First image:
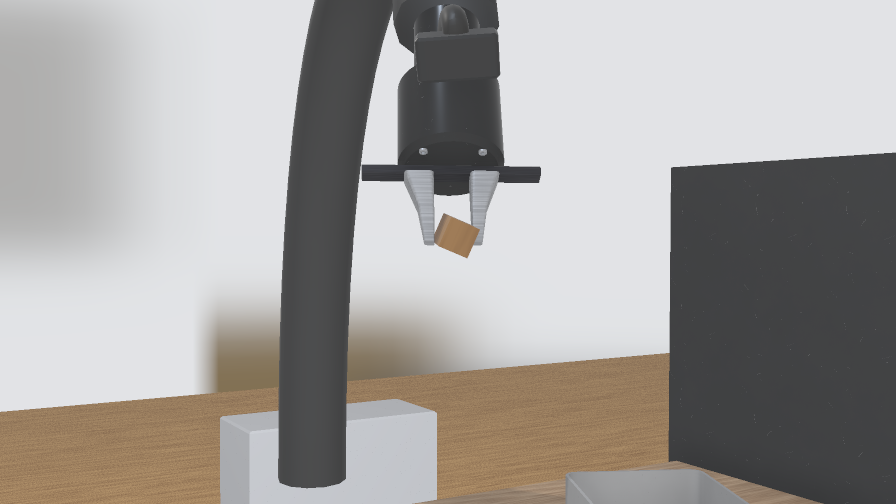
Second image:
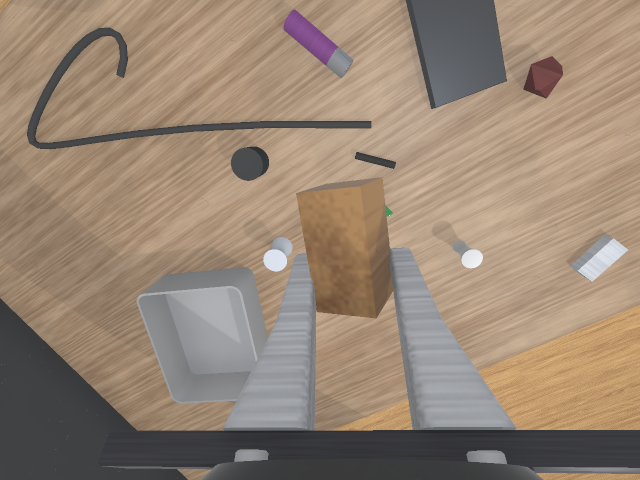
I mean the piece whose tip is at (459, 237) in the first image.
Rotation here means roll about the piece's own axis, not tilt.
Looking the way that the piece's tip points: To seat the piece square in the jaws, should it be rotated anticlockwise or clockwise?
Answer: Clockwise

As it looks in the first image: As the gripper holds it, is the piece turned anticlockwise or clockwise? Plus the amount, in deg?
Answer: Clockwise, 23°

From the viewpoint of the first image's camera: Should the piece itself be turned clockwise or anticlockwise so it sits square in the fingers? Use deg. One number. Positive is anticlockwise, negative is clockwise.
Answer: +23

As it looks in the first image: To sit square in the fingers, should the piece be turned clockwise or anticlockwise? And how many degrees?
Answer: Anticlockwise, 23°
